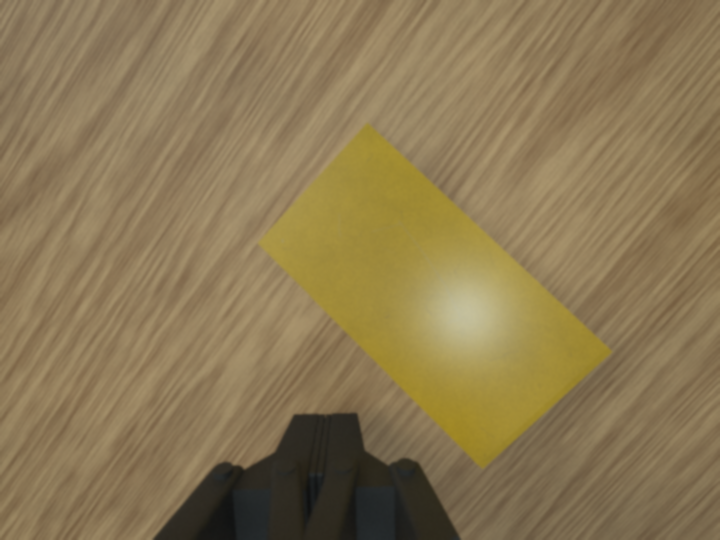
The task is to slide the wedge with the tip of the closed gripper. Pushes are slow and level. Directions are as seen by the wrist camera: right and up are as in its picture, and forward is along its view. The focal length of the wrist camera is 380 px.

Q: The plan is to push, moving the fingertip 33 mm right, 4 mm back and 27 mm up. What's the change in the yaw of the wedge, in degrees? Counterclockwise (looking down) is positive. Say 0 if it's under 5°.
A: 18
